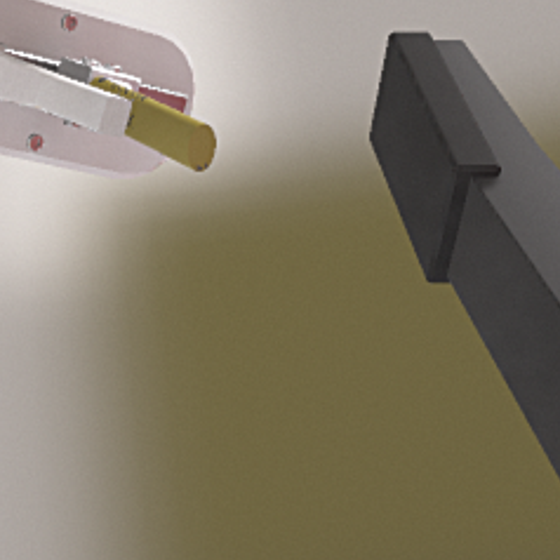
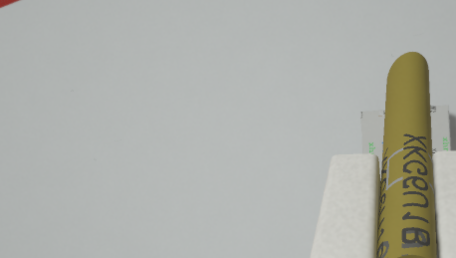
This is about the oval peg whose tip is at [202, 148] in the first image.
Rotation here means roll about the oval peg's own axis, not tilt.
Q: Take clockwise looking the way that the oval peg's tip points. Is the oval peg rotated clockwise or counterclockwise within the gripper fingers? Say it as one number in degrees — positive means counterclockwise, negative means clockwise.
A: -17
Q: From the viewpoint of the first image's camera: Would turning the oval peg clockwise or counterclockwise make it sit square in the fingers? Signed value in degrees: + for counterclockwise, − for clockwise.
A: -17
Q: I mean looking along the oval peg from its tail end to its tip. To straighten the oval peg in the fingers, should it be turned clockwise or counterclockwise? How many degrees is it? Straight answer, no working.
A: 17° counterclockwise
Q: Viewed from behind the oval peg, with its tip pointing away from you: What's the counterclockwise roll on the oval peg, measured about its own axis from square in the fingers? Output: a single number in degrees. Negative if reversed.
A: -17
